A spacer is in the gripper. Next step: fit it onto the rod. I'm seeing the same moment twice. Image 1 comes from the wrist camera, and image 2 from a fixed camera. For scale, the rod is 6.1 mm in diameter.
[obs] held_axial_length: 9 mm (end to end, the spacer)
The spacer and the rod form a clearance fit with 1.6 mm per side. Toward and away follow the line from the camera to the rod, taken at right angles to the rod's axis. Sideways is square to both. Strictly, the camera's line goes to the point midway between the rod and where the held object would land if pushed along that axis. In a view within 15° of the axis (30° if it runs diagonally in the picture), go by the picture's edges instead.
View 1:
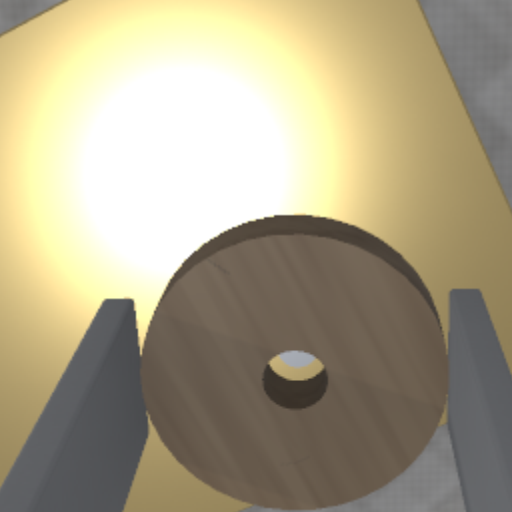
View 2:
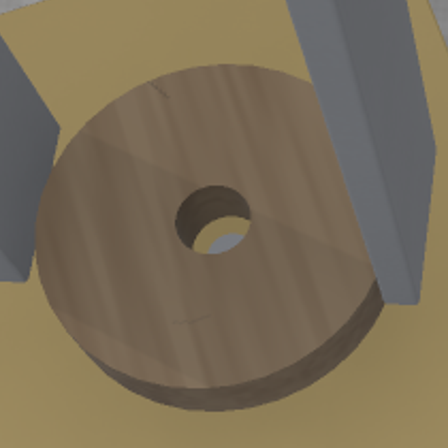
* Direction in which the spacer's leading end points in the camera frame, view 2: [0.01, 0.38, 0.92]
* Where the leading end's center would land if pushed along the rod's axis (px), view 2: (231, 254)

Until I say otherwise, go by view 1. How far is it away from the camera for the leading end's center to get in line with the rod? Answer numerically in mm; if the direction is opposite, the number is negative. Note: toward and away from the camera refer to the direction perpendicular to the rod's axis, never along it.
0.1
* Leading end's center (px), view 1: (297, 352)
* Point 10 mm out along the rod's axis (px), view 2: (214, 222)
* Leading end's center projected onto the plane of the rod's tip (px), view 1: (297, 348)
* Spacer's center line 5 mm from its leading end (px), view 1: (296, 367)
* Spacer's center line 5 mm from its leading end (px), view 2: (220, 233)
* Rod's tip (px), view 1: (297, 349)
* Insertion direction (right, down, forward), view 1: [-0.01, -0.39, 0.92]
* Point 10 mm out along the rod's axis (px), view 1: (295, 378)

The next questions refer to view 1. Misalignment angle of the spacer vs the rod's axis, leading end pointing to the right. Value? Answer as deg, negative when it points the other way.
0
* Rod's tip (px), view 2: (231, 255)
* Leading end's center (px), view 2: (228, 249)
